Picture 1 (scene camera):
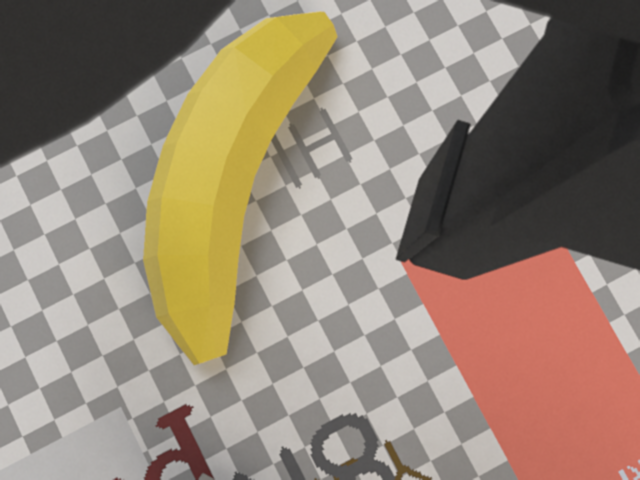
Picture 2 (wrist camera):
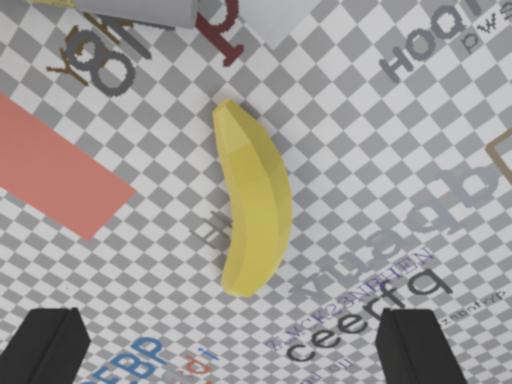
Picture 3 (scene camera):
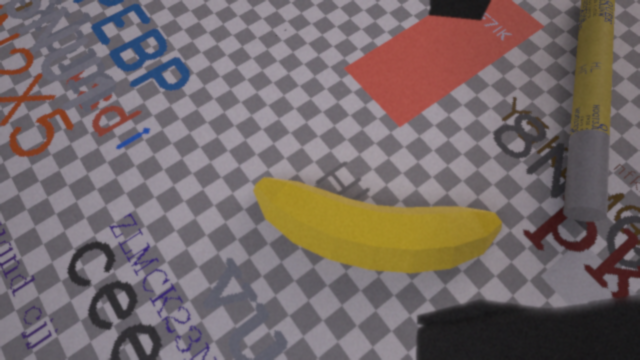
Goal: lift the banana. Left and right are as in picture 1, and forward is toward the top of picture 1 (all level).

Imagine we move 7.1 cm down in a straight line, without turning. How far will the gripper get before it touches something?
All the way
